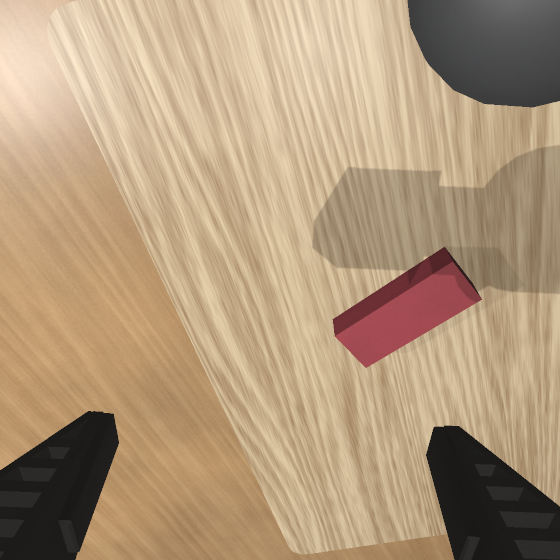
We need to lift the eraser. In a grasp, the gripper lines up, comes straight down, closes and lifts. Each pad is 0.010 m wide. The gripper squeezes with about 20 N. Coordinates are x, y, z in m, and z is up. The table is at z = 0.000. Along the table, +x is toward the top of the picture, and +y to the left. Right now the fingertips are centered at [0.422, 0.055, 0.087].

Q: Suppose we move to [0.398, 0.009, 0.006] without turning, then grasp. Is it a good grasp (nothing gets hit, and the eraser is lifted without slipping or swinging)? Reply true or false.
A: true

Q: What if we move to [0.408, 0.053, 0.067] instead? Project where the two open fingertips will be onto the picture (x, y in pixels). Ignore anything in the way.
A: [153, 410] and [412, 421]

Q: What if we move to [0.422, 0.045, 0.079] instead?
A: [167, 402] and [462, 414]

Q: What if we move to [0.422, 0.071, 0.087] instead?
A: [45, 426] and [356, 438]
